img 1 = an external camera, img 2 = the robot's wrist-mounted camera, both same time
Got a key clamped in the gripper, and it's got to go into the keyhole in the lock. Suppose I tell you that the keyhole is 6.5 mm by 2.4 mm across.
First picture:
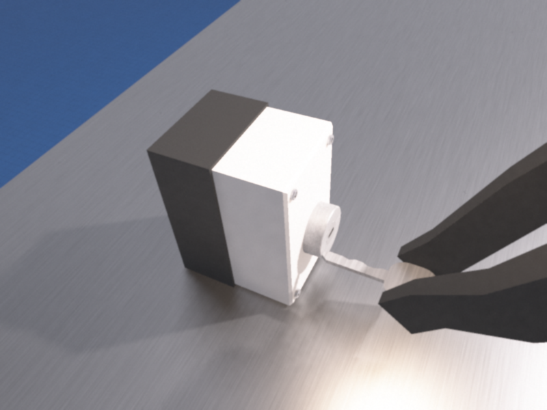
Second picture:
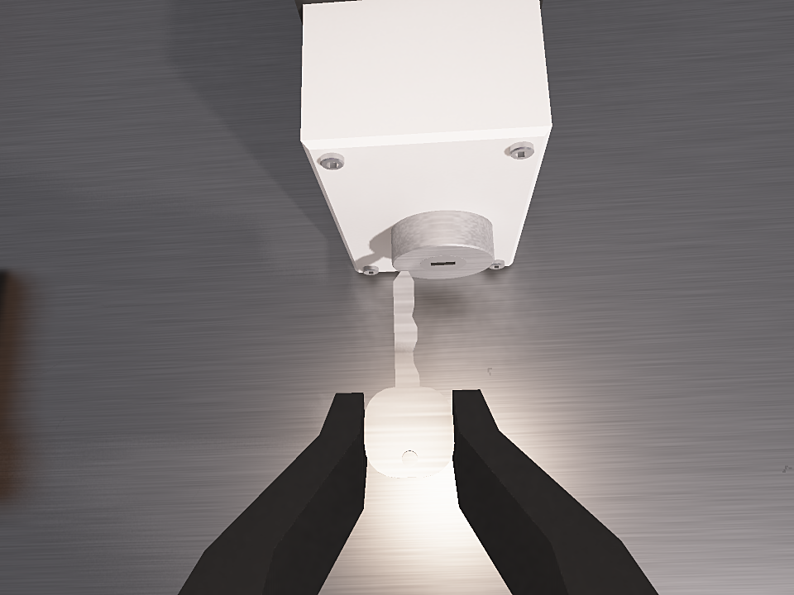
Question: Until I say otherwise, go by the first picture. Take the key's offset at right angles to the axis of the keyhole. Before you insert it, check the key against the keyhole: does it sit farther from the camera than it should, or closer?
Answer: Closer

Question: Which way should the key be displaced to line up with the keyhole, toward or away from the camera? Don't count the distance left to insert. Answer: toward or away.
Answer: away

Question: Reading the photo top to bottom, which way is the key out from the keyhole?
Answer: Toward the bottom

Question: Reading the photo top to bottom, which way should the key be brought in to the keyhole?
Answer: Toward the top

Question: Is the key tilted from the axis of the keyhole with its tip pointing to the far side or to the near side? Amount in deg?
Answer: 0°

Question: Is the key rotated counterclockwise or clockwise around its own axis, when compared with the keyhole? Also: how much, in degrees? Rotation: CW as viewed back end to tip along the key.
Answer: clockwise, 3°
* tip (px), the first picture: (322, 254)
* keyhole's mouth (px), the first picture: (331, 232)
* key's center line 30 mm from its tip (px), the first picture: (382, 275)
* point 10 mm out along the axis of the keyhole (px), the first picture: (350, 239)
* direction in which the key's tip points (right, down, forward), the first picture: [-0.89, -0.29, 0.35]
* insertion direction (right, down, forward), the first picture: [-0.89, -0.29, 0.35]
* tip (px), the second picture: (404, 272)
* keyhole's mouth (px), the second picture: (443, 263)
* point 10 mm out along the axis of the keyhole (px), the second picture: (444, 299)
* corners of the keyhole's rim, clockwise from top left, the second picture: (430, 262), (455, 261), (455, 264), (430, 265)
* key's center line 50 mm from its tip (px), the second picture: (409, 460)
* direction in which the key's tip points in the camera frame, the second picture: [-0.02, -0.96, 0.28]
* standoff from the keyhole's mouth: 0.2 mm
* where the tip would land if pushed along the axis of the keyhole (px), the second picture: (404, 271)
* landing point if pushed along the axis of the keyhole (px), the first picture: (322, 254)

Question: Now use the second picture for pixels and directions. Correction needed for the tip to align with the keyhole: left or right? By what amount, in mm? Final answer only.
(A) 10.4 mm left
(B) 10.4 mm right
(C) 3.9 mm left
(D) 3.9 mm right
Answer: B
